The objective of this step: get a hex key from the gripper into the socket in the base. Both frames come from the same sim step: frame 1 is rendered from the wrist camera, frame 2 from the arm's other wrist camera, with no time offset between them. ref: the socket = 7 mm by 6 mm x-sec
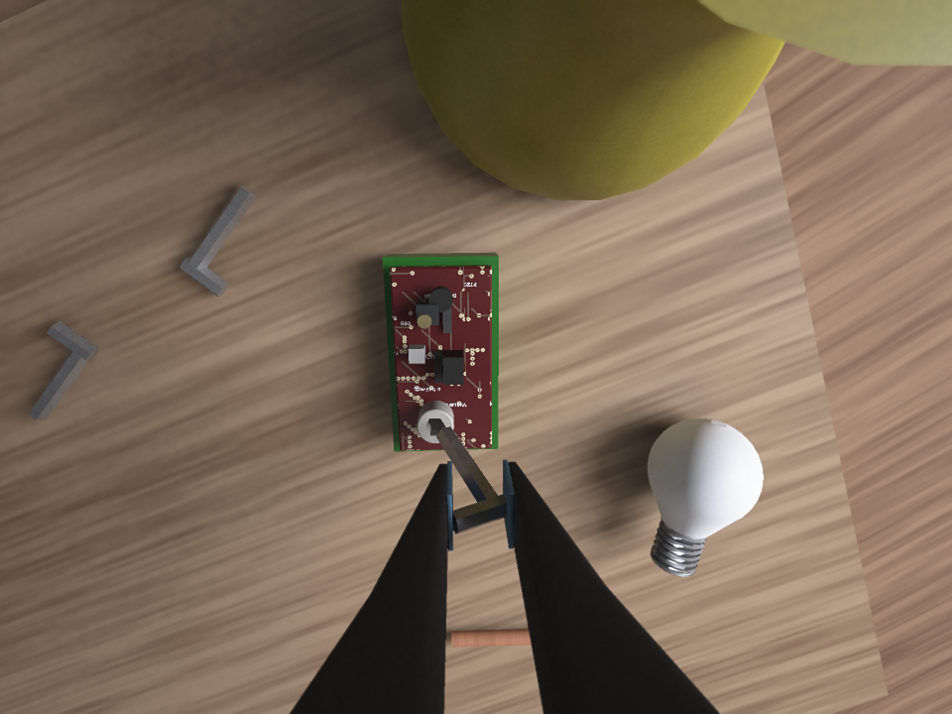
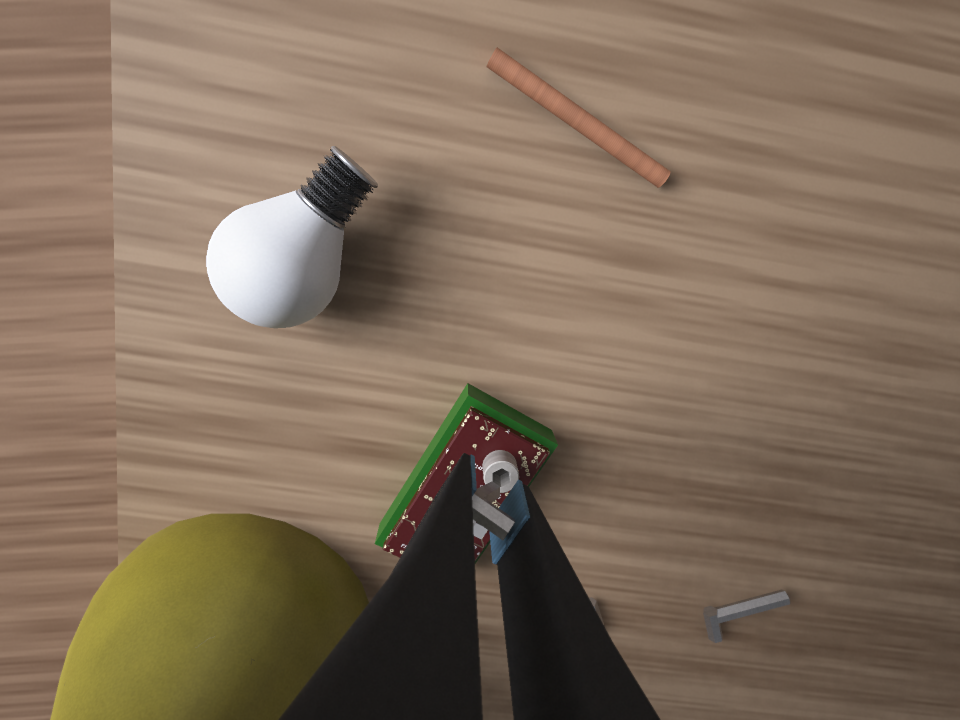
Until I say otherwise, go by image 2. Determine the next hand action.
Swing the hex key's rear end 9° right and 27° to the far side, pivoting on its tip. Shift the hex key 3.7 mm right and 0.8 mm to the far side. Then guide it straight in.
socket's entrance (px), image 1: x=435, y=427
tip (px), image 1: x=445, y=433
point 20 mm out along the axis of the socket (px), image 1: x=432, y=456
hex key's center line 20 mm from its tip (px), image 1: x=473, y=476
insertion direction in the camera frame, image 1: [-0.04, -0.28, 0.96]
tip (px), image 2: x=491, y=491
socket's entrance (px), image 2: x=501, y=477
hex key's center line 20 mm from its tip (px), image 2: x=480, y=498
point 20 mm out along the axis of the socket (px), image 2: x=506, y=511
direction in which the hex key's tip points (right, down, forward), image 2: [0.18, 0.15, 0.97]
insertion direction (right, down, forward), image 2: [-0.04, -0.28, 0.96]
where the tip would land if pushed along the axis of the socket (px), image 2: x=490, y=477
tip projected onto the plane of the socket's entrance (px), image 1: x=445, y=422
